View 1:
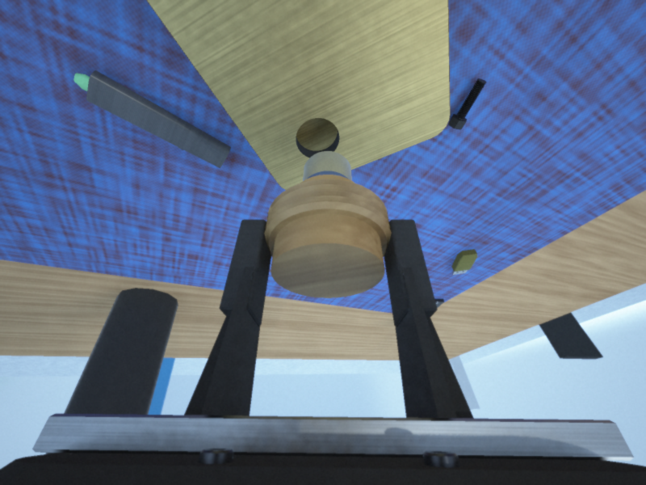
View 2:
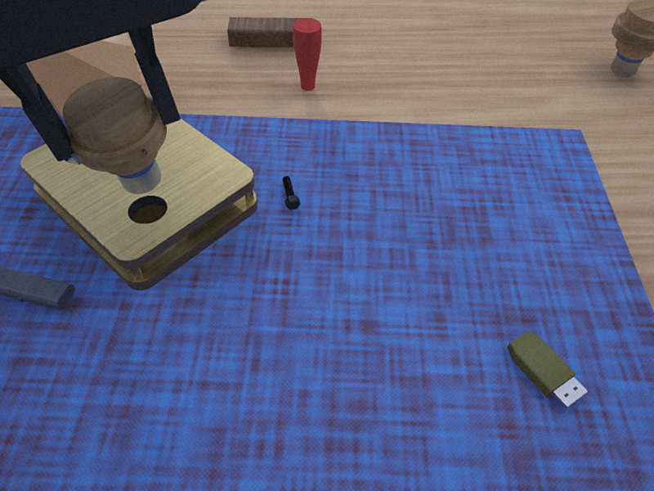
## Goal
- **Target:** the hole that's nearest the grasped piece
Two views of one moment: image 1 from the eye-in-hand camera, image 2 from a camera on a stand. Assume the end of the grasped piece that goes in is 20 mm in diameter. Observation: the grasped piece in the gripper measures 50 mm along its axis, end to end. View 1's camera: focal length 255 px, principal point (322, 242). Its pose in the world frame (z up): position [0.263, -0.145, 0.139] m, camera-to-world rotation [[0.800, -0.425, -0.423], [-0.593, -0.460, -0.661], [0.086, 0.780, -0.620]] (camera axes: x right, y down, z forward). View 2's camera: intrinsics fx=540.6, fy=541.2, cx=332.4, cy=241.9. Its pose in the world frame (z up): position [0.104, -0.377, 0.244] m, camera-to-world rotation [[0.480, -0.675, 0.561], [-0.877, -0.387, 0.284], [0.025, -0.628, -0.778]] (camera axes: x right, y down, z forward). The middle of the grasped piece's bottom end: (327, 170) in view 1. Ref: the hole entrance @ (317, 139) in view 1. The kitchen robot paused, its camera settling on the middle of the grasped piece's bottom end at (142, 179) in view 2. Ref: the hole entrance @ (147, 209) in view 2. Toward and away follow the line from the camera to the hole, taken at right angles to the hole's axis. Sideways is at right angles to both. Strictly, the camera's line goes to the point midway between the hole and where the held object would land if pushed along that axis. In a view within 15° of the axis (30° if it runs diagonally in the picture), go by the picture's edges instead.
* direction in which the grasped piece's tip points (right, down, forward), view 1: [0.01, -0.82, 0.58]

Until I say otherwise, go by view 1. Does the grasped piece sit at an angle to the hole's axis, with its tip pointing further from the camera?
no

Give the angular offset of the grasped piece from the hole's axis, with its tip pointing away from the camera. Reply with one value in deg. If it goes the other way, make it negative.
-2.4

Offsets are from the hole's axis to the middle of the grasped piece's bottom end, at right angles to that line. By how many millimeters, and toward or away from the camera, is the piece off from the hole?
2 mm away from the camera.

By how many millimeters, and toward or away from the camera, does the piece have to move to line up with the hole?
2 mm toward the camera.
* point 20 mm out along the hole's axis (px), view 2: (138, 182)
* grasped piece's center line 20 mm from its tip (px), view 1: (327, 205)
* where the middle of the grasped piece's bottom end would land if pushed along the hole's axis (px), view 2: (152, 209)
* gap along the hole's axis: 22 mm
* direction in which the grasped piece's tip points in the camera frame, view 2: [0.04, 0.56, 0.83]
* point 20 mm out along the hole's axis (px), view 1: (321, 165)
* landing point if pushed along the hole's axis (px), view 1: (322, 142)

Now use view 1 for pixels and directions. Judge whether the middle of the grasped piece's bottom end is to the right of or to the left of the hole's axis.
right

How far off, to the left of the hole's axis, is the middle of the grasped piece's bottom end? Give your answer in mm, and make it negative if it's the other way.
-2

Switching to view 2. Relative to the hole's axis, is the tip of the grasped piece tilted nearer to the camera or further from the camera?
further

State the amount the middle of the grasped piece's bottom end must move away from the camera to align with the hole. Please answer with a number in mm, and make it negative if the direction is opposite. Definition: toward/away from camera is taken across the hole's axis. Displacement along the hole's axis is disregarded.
1

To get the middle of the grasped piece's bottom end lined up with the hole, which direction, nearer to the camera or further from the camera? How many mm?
1 mm further
